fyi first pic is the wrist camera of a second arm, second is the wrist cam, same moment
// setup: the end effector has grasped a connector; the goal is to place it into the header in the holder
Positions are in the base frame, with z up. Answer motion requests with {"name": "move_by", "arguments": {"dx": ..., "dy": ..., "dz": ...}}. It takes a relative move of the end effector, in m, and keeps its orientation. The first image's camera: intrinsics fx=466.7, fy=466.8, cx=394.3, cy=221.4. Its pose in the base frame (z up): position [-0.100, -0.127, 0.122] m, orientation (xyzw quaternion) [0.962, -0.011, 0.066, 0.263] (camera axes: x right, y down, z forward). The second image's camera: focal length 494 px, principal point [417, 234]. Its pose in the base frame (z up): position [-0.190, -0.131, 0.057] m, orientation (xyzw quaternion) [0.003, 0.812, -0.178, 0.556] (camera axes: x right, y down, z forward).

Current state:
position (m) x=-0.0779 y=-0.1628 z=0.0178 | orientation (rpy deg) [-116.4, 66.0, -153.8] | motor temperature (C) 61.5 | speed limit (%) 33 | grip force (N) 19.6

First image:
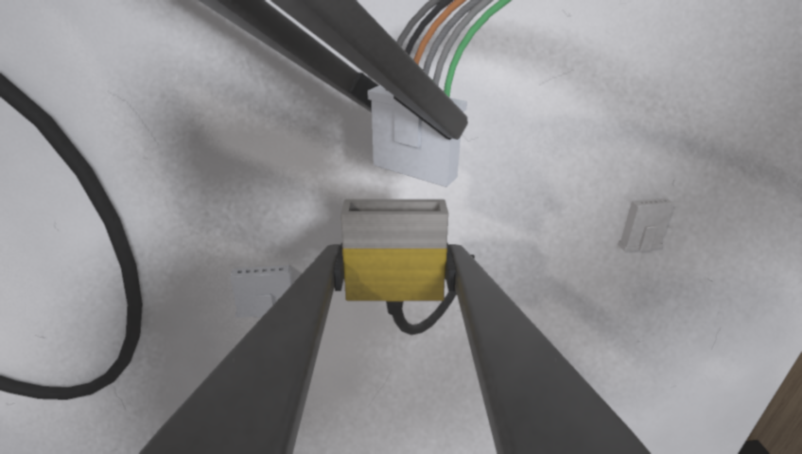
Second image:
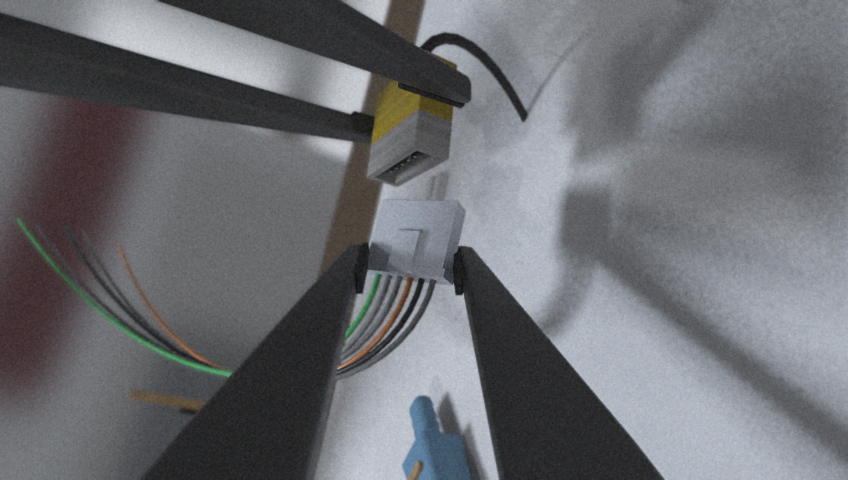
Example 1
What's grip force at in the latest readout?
19.6 N
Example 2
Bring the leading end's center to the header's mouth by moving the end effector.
{"name": "move_by", "arguments": {"dx": -0.0060, "dy": -0.0046, "dz": 0.0087}}
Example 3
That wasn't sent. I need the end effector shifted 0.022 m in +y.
{"name": "move_by", "arguments": {"dx": 0.0000, "dy": 0.0220, "dz": 0.0000}}
